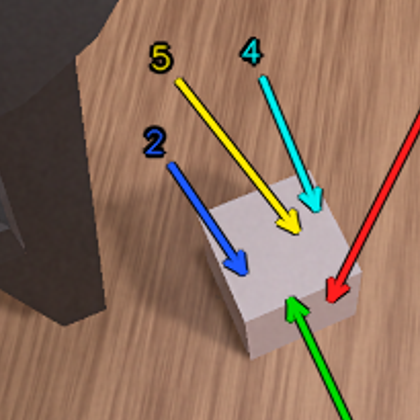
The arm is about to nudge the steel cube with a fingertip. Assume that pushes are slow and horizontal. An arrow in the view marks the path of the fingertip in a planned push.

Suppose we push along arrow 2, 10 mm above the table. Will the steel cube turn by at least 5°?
Yes.

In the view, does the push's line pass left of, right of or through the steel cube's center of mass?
Left of it

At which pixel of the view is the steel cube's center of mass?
[279, 266]

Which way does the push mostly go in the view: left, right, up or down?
down

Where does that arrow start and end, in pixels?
From [171, 165] to [243, 271]
